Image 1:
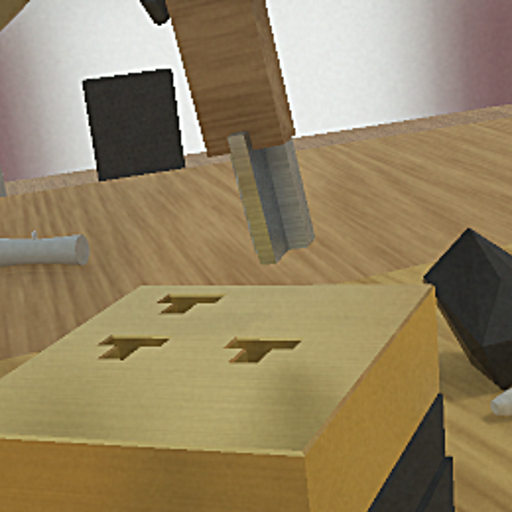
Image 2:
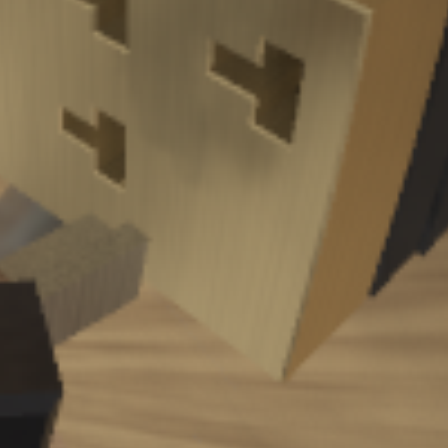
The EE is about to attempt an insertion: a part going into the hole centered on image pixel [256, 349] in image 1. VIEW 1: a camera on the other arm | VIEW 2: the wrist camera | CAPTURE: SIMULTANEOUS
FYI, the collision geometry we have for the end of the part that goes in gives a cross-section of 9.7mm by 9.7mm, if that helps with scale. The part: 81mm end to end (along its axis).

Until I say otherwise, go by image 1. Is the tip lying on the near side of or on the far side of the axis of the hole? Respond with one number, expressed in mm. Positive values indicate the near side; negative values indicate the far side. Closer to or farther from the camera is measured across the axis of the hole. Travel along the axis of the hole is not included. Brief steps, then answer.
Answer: Image 1: tip at (278, 253), hole at (256, 349)
Image 2: tip at (117, 243), hole at (90, 139)
Let g be the gap along the axis, d the offset away from image 1's camera, and s the offset to the right in image 1
s ≈ 5.2 mm
In image 1 it looks 15.0 mm out along the axis: 0.95 g + 0.32 d - 0.01 s = 15.0
In image 2 it looks 4.6 mm out along the axis: 0.84 g - 0.46 d + 0.28 s = 4.6
Solving: g = 11.2 mm, d = 13.7 mm
Final answer: -13.7
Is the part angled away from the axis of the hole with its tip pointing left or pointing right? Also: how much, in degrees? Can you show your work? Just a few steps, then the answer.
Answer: Tip at (278, 253)
30 mm back along its center line: (231, 65)
If it were straight, that would be at (258, 58)
The difference has a component of 27.7 px left
At about 6.63 px/mm, that's 27.7 / 6.63 = 4.2 mm
Its rear end leans asin(4.2 / 30) = 8° that way, so its tip points right
Final answer: Right, 8 degrees
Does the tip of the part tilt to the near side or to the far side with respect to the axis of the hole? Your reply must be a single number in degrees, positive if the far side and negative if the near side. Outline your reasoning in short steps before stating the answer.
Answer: If it were straight, the part would be seen about 76° from end-on
It's seen about 73° from end-on
Its rear end leans 76 - 73 = 3° to the near side, so its tip points to the far side
Final answer: 3
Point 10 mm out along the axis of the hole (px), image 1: (249, 287)
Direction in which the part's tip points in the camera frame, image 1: [0.25, 0.85, 0.47]
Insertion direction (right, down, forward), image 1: [0.11, 0.89, 0.43]
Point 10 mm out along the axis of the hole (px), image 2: (36, 179)
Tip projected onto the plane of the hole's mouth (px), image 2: (178, 193)
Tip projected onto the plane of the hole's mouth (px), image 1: (285, 319)
